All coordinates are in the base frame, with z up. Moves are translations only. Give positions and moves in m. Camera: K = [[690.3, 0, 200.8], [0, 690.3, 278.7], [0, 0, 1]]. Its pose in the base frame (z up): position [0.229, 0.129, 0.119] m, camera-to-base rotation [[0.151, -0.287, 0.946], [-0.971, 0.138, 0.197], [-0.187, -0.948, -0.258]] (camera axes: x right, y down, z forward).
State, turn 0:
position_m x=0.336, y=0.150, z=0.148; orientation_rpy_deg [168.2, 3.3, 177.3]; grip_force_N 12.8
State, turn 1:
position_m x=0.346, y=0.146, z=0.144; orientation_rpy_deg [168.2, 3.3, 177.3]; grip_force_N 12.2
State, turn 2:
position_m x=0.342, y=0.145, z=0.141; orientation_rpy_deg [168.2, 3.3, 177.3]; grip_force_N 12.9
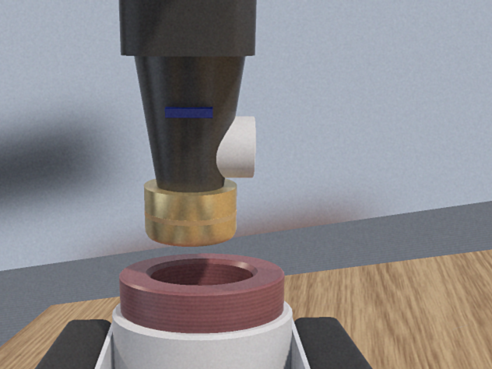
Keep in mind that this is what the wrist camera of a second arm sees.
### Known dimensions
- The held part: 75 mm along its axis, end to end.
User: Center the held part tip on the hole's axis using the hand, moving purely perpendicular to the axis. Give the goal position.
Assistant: x=0.342, y=0.143, z=0.141
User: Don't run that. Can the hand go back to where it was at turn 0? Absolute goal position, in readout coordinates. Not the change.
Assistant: x=0.336, y=0.150, z=0.148
